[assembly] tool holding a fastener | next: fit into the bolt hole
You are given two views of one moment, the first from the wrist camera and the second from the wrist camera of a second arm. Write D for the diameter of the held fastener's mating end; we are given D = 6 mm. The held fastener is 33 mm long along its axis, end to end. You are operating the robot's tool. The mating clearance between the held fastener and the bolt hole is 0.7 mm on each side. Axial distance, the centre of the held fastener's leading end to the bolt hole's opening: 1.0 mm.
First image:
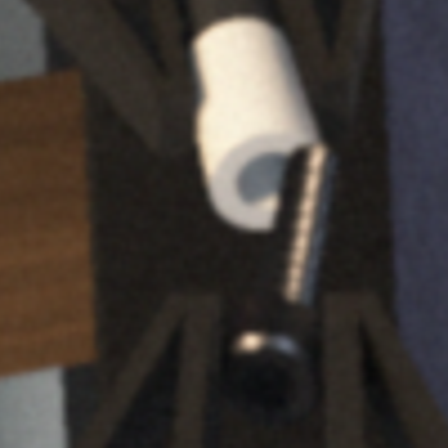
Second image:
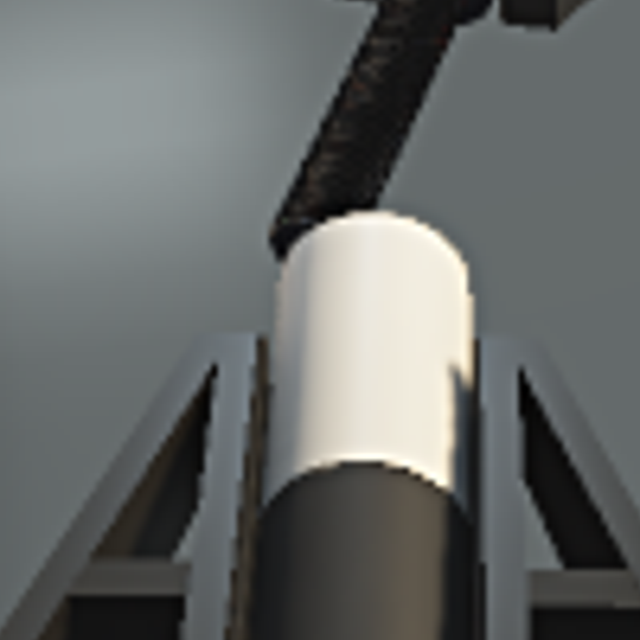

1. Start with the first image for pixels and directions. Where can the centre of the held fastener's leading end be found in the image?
[312, 166]
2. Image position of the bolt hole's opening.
[269, 180]
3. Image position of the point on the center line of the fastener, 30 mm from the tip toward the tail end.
[273, 360]
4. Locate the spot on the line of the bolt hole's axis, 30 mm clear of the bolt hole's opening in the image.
[329, 405]
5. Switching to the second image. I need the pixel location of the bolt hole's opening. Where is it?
[374, 288]
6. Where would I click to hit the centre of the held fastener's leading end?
[307, 252]
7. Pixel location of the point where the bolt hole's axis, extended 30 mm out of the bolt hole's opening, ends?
[384, 5]
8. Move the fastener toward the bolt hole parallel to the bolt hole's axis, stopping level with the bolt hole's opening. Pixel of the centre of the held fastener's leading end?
[306, 263]
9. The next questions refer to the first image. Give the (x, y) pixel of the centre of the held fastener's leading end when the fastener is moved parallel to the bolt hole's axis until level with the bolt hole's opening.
[310, 160]
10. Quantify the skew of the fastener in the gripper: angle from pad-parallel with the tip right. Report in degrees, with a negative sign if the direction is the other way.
+7
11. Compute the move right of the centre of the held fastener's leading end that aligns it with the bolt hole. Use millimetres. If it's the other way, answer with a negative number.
-4.8
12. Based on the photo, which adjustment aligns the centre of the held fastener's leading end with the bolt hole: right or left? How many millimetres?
Left, 4.8 mm
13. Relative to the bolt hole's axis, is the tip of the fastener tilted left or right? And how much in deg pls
Right, 16°
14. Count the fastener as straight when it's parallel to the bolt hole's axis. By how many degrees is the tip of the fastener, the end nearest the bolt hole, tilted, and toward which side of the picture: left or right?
16° to the right
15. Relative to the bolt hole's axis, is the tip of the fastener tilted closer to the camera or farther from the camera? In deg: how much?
Farther, 11°
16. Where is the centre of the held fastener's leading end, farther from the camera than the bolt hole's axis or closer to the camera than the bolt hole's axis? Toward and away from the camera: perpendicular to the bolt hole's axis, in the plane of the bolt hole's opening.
Closer
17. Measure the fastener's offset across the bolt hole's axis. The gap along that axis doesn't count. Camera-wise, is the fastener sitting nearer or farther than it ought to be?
nearer
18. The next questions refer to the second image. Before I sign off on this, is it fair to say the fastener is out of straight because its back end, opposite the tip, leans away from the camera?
No
